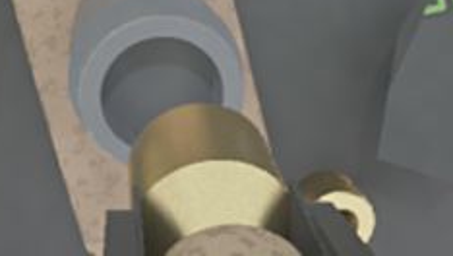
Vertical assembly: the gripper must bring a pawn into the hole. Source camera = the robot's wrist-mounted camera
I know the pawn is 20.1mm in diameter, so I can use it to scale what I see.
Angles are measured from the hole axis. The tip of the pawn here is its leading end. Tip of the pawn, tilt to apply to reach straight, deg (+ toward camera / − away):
-4°
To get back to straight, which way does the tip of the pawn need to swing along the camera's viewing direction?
Away from the camera
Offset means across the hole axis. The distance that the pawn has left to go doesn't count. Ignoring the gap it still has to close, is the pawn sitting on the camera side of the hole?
No
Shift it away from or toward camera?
Toward
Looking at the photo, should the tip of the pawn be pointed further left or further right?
It should be pointed further left.
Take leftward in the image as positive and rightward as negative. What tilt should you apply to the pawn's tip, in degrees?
3°
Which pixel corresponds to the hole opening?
(162, 96)
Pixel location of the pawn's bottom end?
(198, 166)
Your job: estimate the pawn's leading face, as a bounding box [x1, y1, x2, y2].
[131, 105, 265, 223]
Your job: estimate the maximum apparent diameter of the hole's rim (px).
124
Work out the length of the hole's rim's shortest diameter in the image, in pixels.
116
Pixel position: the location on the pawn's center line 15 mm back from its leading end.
(210, 217)
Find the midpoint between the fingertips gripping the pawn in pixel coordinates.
(212, 244)
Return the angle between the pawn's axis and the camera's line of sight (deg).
27
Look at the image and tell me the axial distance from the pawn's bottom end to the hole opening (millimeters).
20.7
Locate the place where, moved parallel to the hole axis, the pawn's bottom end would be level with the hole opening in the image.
(182, 123)
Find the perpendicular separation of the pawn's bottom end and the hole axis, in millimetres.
5.9
